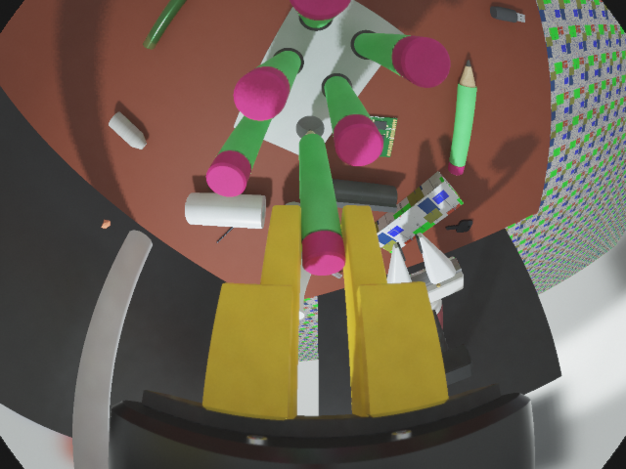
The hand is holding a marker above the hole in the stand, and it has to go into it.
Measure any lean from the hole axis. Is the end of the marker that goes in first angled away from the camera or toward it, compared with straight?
toward
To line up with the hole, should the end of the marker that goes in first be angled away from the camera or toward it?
away
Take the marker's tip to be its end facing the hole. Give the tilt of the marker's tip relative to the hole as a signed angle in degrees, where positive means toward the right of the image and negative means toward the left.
-3.4°
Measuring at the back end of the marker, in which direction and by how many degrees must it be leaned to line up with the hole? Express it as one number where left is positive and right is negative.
+3.4°
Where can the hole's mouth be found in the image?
(310, 128)
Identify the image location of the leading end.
(310, 130)
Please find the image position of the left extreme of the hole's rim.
(295, 128)
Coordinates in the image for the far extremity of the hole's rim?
(309, 141)
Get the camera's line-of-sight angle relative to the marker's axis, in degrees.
25.9
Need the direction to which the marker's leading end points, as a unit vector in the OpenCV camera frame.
[-0.06, -0.78, 0.62]
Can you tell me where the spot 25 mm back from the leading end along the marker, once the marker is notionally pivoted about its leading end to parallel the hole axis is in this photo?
(309, 144)
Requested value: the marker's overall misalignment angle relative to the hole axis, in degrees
4.0
